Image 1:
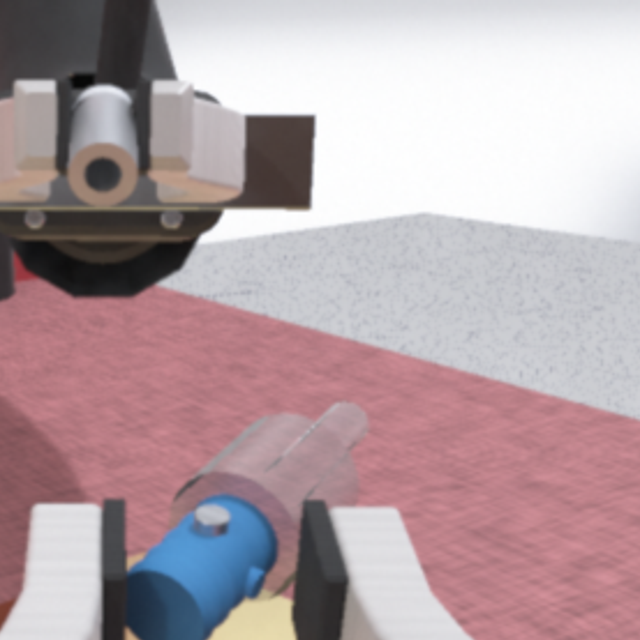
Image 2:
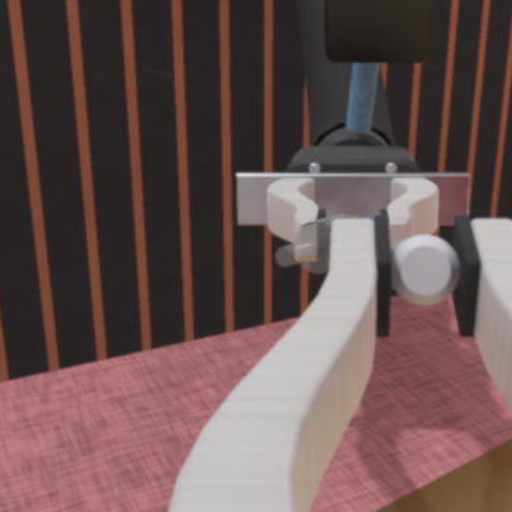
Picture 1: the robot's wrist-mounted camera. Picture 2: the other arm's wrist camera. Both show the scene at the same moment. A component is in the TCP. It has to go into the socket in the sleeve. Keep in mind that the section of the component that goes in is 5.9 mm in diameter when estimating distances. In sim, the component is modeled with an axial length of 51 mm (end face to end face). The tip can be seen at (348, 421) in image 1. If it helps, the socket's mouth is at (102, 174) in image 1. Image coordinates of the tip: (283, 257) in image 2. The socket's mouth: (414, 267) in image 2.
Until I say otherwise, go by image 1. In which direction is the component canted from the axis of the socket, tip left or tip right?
right
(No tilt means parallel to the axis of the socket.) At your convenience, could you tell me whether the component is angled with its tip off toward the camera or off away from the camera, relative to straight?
Away
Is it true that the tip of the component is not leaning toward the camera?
Yes
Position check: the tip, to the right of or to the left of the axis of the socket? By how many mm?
33 mm right
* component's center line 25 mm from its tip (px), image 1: (267, 504)
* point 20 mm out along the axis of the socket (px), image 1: (102, 234)
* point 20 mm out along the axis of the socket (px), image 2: (407, 266)
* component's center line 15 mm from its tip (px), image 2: (312, 248)
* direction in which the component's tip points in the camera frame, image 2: [-0.52, 0.15, -0.84]
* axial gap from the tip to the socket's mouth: 70 mm
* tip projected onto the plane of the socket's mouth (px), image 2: (250, 258)
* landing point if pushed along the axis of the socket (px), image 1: (293, 166)
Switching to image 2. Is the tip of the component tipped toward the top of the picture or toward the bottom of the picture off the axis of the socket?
down
